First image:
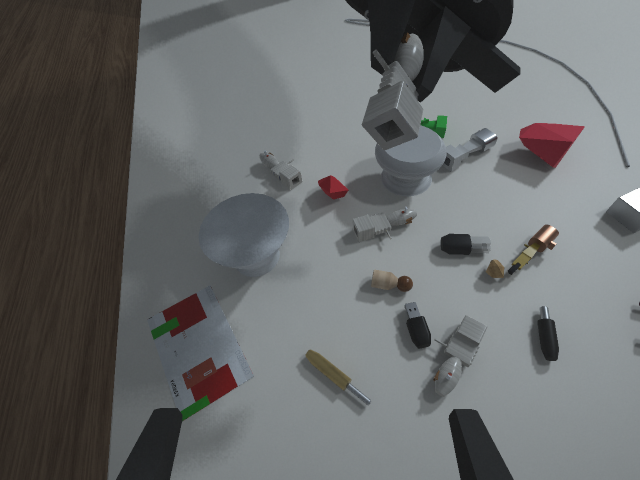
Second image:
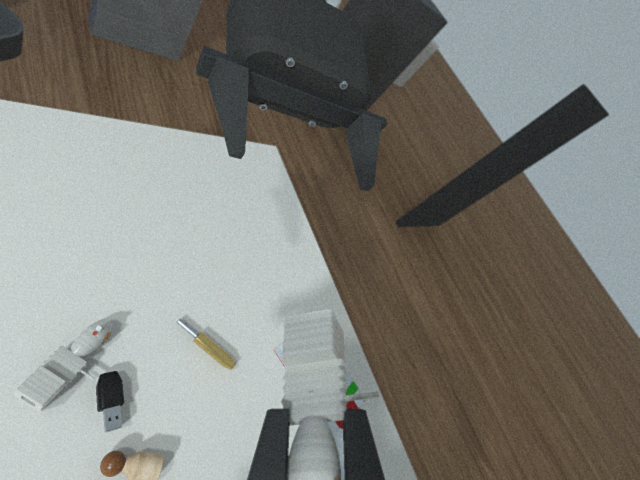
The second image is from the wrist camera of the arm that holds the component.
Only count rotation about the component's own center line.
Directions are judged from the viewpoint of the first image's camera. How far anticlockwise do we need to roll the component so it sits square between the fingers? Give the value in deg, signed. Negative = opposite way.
18

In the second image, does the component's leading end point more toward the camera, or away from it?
away

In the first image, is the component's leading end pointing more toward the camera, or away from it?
toward

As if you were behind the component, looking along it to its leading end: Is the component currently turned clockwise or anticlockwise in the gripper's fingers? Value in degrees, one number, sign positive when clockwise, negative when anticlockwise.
-18

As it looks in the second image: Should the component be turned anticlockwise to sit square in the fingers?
no
